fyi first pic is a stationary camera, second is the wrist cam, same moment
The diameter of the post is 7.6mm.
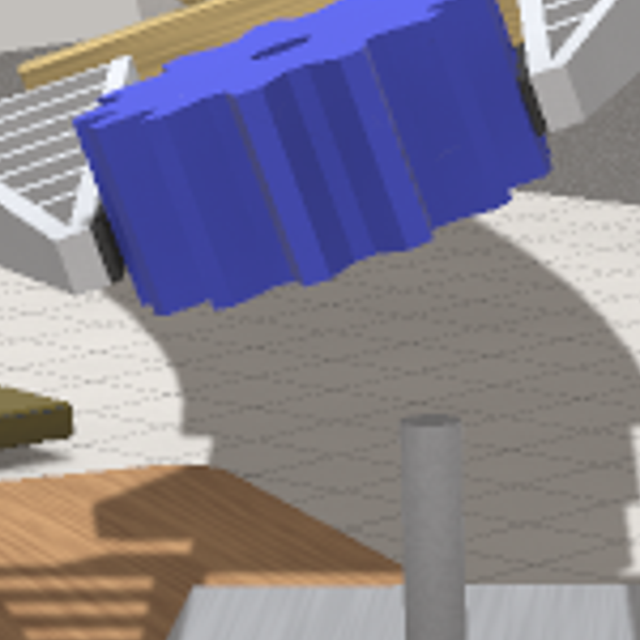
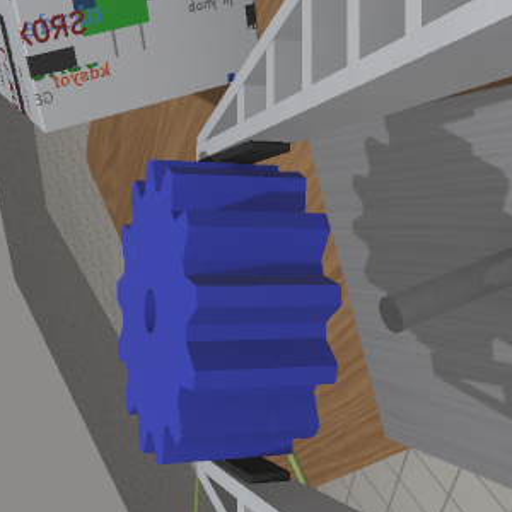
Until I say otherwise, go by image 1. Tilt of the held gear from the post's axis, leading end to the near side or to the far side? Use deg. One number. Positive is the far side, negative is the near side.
1
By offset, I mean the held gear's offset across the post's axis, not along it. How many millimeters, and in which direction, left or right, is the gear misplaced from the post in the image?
9.3 mm, left
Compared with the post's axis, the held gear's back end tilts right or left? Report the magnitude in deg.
Left, 18 degrees
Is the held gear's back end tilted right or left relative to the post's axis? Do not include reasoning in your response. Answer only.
Left
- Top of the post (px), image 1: x=430, y=420
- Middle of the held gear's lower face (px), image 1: x=348, y=232
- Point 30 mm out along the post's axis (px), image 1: x=424, y=175
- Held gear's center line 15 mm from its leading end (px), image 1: x=305, y=115
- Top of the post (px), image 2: x=390, y=315
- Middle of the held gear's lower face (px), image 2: x=274, y=309
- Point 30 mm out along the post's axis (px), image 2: x=256, y=369
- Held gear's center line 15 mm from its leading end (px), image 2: x=197, y=310
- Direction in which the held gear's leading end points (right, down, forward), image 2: [0.94, 0.00, 0.33]
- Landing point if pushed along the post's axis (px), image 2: x=377, y=269
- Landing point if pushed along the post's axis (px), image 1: x=353, y=421
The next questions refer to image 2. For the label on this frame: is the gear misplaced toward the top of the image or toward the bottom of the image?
Top
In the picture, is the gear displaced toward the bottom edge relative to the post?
No
